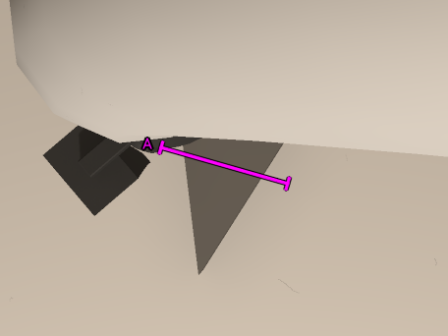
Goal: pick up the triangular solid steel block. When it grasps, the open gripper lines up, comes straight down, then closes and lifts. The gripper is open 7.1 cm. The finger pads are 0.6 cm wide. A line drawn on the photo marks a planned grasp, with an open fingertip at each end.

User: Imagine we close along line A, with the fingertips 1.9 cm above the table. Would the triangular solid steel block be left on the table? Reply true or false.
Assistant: false
